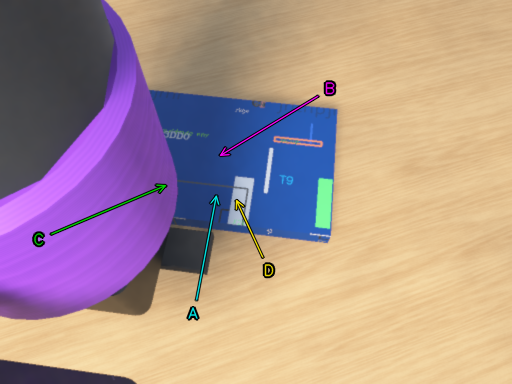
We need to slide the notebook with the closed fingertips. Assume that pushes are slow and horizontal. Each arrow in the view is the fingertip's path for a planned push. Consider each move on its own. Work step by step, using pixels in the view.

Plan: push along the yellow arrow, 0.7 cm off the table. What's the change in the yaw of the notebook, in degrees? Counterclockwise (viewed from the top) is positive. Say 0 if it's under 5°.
Center of mass: (222, 160)
Path: (262, 257) to (236, 200)
Looking along the push, its line passes 0.3 cm left of the center of mass.
That leaves almost no lever to turn it.
Answer: 0

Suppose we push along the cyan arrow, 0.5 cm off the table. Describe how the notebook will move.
Center of mass: (222, 160)
Path: (196, 299) to (216, 196)
The line of the push goes through the center of mass.
That leaves almost no lever to turn it.
Answer: It slides along with almost no turn.
